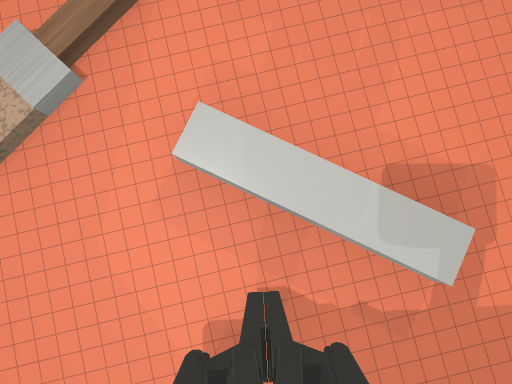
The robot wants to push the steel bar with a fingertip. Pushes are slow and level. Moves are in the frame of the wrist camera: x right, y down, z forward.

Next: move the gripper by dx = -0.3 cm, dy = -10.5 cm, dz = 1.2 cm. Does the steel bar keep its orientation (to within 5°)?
No
